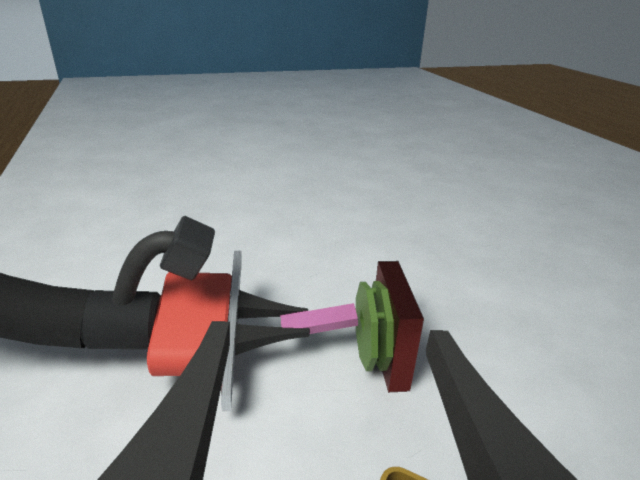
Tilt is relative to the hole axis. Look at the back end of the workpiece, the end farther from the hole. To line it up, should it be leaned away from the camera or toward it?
Toward it
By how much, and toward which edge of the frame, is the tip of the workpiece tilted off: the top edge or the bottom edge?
7.4° toward the top edge
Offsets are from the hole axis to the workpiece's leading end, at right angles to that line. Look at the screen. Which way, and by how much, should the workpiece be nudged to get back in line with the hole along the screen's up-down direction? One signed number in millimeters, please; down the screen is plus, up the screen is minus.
+4.9 mm
